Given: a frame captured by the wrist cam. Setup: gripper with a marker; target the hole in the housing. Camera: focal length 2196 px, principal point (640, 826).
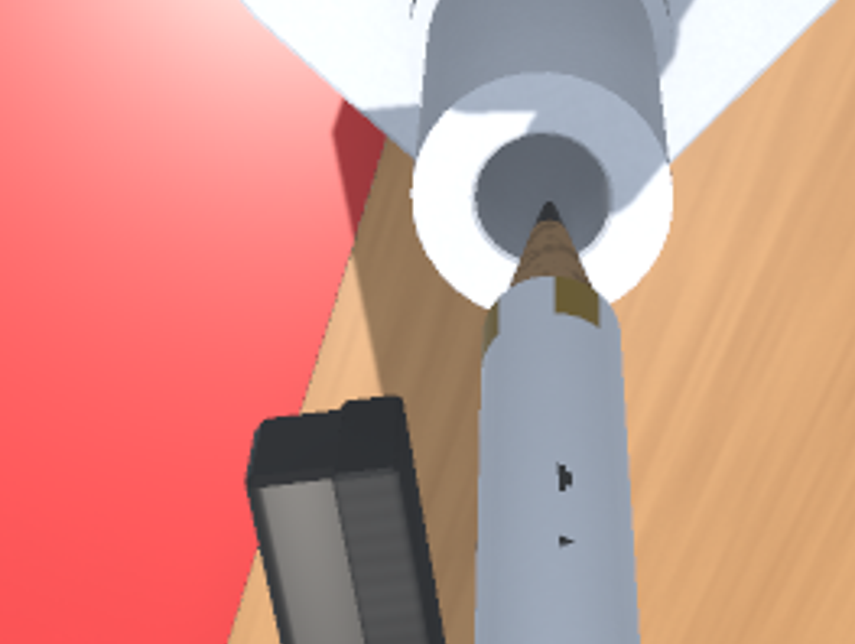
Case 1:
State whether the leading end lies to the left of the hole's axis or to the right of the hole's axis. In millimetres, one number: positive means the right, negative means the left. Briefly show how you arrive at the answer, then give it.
Leading end at (549, 207), hole at (542, 201)
Gap along the axis ≈ 0.2 mm
Pushed straight in, it lands at (549, 206)
Its miss has a component of 6.3 px to the right
Scale that way ≈ 10.9 px/mm
Offset = 6.3 / 10.9 = 0.6 mm
Final answer: 0.6

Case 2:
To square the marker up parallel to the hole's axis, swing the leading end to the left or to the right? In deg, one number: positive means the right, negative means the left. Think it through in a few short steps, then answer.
Leading end at (549, 207)
50 mm back along its center line: (555, 526)
If it were straight, that would be at (553, 487)
The difference has a component of 0.8 px to the right
At about 13.38 px/mm, that's 0.8 / 13.38 = 0.1 mm
Its rear end leans asin(0.1 / 50) = 0° that way
Final answer: 0

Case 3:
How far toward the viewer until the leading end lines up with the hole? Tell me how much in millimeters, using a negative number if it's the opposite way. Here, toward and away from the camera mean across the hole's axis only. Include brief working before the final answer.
Leading end at (549, 207), hole at (542, 201)
Gap along the axis ≈ 0.2 mm
Pushed straight in, it lands at (549, 206)
Its miss has a component of 5.2 px away from the viewer
Scale that way ≈ 10.38 px/mm
Offset = 5.2 / 10.38 = 0.5 mm
Final answer: 0.5

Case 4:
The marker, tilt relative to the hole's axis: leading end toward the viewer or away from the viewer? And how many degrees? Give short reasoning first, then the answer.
Leading end at (549, 207)
50 mm back along its center line: (555, 526)
If it were straight, that would be at (553, 487)
The difference has a component of 39.1 px away from the viewer
At about 11.57 px/mm, that's 39.1 / 11.57 = 3.4 mm
Its rear end leans asin(3.4 / 50) = 4° that way, so its leading end points toward the viewer
Final answer: Toward, 4 deg

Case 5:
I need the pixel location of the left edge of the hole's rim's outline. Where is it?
(475, 201)

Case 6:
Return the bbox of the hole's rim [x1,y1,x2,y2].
[475, 136, 609, 264]

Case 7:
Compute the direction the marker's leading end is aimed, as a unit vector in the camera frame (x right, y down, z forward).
[-0.04, -0.68, 0.73]

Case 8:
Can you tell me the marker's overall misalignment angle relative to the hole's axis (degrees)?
4 deg
